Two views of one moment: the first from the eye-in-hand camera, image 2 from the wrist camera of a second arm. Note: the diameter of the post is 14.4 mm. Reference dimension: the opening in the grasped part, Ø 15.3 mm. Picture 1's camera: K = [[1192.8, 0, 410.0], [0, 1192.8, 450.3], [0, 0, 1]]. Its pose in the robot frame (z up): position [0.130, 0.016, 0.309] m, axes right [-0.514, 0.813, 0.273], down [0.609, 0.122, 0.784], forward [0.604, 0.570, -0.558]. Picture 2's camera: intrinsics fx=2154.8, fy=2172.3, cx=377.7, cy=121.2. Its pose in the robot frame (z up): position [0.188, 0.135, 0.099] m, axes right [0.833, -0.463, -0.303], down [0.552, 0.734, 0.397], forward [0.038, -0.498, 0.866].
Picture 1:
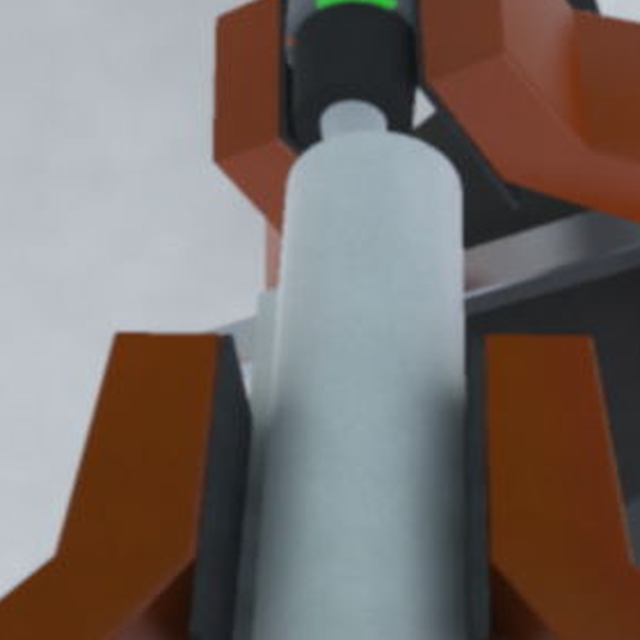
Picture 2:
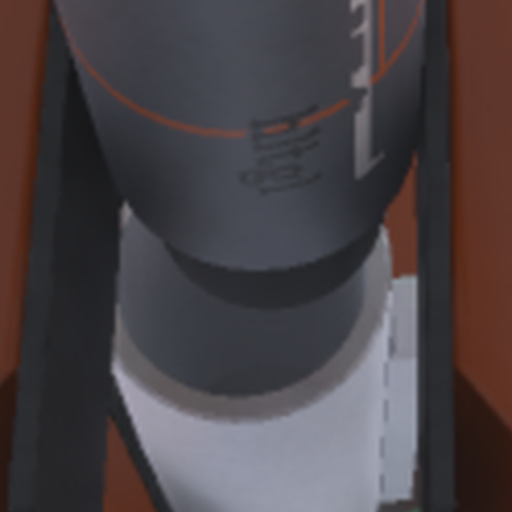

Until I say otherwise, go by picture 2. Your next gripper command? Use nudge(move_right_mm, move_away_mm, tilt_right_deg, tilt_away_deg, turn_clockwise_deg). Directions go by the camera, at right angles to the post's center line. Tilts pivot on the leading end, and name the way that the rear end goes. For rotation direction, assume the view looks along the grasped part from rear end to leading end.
nudge(2.4, 0.7, 0, -1, 0)

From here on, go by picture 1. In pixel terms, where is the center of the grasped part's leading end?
[374, 192]

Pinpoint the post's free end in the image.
[351, 177]

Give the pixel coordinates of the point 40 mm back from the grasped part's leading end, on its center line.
[364, 537]

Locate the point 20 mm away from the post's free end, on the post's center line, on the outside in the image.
[344, 334]

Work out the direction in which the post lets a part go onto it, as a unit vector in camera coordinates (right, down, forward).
[0.01, -0.88, 0.48]

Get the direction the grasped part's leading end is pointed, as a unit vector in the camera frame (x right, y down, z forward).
[0.01, -0.87, 0.50]

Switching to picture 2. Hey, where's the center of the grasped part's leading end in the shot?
[240, 271]

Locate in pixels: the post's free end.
[276, 242]

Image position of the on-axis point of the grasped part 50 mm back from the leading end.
[270, 462]

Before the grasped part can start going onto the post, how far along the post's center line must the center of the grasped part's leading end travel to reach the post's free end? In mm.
2.1 mm

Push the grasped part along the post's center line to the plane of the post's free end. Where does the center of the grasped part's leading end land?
[238, 260]

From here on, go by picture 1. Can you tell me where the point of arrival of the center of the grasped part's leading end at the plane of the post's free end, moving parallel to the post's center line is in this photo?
[374, 177]
